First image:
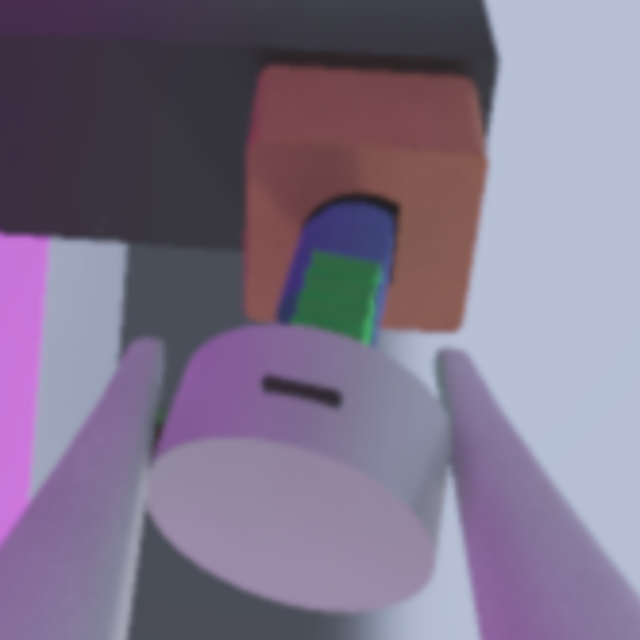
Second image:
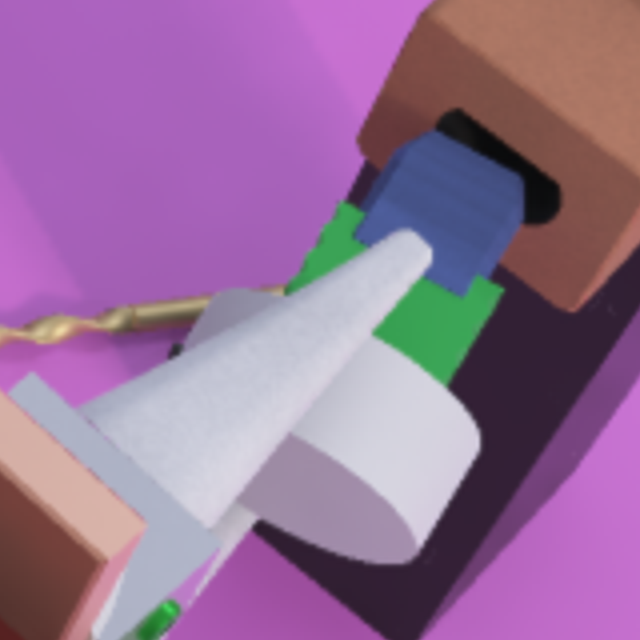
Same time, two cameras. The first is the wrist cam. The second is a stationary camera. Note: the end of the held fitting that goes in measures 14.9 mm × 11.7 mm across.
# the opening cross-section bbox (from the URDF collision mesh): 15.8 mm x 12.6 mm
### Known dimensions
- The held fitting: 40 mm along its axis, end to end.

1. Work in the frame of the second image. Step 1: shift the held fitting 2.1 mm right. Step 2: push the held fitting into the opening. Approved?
No. Tilt the held fitting's back end 11 degrees left and 9 degrees toward the camera, pivoting on its leading end. Then make that move, and push it straight in.
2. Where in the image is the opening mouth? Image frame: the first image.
(360,242)
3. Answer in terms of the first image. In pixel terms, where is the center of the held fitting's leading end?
(361,237)
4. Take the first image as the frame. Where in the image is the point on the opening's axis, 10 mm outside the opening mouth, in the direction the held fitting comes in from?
(360,294)
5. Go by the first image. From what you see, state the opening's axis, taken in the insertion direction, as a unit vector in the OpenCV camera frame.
[0.08, -0.51, 0.86]
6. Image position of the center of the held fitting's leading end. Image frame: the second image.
(471,164)
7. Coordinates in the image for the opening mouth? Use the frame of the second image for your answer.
(497,167)
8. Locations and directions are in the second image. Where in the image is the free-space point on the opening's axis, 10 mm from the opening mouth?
(439,228)
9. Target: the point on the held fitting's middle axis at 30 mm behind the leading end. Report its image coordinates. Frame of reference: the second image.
(328,399)
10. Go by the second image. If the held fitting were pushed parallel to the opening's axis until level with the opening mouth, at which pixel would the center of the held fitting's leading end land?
(480,154)
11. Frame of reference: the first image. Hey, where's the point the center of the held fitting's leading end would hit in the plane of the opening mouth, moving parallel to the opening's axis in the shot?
(361,229)
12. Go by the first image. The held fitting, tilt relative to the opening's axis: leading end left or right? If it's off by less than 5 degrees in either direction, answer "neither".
Right
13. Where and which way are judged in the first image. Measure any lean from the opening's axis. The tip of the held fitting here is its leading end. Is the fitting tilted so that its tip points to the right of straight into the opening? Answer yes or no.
yes
